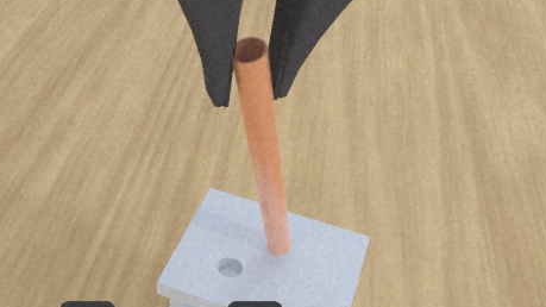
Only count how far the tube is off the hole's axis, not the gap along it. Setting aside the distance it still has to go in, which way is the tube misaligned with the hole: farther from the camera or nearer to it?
Farther
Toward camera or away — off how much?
13 mm away from the camera.
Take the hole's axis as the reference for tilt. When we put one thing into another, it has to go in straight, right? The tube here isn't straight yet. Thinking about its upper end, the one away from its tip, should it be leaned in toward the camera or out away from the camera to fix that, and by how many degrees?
Out away from the camera, 14.8 degrees.
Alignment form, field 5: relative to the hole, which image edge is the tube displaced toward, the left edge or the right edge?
Right edge
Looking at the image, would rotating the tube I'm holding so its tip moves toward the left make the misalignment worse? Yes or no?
No
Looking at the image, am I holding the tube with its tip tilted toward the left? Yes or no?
No
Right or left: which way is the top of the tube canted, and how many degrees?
Left, 11.4 degrees
